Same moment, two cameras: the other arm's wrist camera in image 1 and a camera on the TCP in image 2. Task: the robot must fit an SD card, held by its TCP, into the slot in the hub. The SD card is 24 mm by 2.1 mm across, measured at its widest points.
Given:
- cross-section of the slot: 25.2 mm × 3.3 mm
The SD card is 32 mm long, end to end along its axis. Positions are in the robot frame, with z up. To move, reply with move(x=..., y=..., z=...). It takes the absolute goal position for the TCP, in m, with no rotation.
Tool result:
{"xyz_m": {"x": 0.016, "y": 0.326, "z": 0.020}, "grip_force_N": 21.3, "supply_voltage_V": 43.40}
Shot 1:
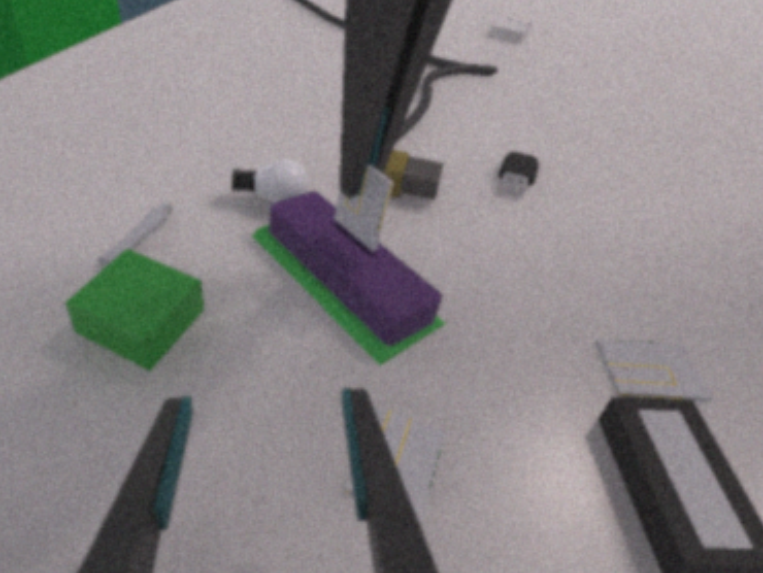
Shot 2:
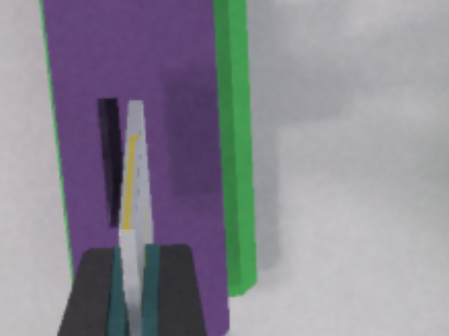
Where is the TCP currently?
{"x": 0.016, "y": 0.326, "z": 0.020}
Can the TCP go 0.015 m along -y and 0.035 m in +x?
move(x=0.051, y=0.311, z=0.020)
